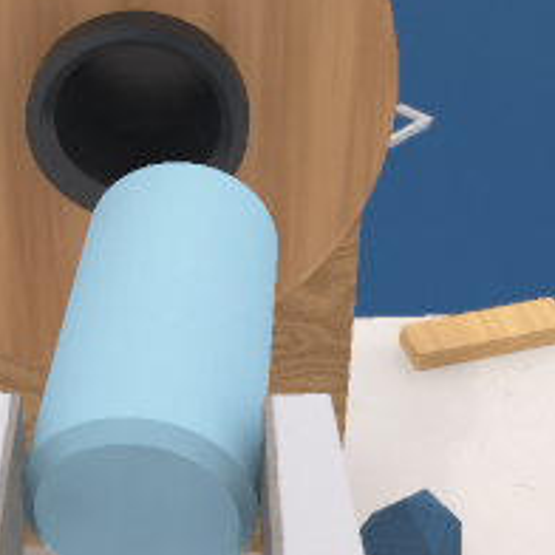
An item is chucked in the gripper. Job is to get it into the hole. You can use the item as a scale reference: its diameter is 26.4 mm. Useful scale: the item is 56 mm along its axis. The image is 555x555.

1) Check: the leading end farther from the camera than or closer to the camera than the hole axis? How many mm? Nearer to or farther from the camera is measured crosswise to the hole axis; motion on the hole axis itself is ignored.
0.3 mm farther
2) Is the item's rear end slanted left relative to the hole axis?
yes
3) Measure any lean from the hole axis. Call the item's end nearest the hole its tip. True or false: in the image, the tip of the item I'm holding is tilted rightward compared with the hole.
True
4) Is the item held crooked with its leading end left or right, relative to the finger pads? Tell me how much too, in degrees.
5° right
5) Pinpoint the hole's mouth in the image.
[136, 127]
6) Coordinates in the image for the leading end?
[183, 236]
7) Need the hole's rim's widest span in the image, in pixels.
169
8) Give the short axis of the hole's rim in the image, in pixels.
147
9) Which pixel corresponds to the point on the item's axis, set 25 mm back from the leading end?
[165, 345]
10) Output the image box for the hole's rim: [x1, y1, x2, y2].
[52, 52, 220, 199]
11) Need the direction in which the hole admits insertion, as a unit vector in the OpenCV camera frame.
[0.04, -0.44, 0.90]
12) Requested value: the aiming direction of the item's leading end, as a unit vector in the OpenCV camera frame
[0.09, -0.44, 0.89]
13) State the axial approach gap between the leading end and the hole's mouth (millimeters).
28.7
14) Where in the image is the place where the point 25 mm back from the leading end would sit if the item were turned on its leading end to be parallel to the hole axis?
[175, 345]
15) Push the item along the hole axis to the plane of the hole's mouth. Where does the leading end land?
[191, 135]
